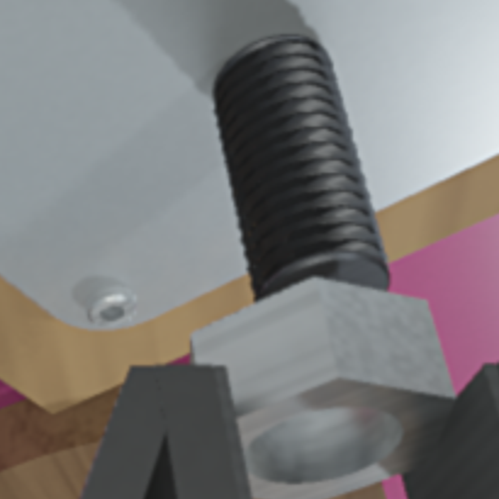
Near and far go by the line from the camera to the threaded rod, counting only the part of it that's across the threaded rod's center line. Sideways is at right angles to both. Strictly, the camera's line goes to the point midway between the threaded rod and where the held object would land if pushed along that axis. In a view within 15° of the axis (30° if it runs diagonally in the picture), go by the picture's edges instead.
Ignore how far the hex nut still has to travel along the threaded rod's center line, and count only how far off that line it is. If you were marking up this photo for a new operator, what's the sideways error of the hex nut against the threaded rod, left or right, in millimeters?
Left, 2.0 mm
